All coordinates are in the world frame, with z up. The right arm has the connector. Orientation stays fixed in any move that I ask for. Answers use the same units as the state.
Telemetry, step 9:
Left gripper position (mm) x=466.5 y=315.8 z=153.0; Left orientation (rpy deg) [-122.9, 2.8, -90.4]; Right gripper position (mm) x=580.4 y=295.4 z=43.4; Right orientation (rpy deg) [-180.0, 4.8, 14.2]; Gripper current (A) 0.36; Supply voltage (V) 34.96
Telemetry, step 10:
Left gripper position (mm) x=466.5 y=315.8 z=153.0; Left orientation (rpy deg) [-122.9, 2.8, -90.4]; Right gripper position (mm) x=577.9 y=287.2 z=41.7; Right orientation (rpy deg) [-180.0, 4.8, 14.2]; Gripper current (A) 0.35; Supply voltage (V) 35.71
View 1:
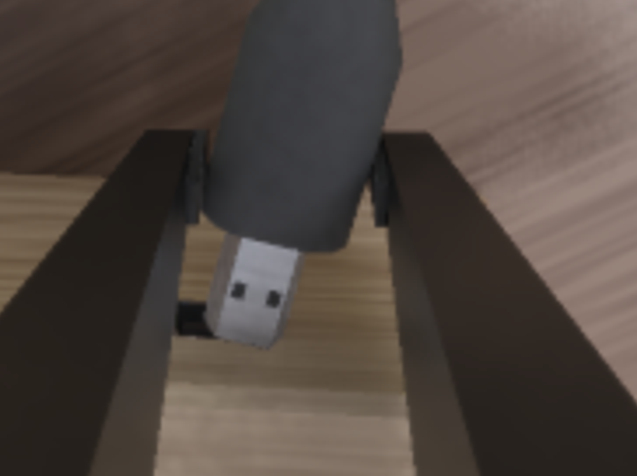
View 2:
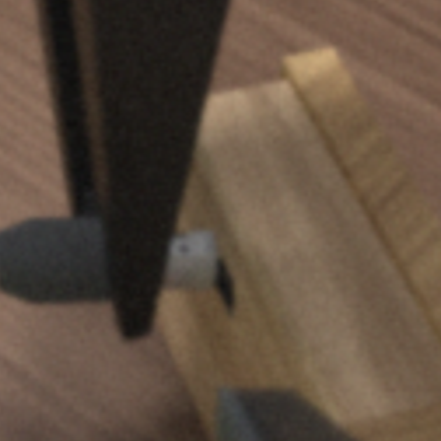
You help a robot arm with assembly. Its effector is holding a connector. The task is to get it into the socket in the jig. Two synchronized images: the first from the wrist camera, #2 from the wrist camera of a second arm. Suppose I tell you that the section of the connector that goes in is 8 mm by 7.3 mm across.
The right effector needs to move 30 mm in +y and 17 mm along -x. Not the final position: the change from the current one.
x=-17.0 y=30.0 z=0.0
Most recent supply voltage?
35.71 V
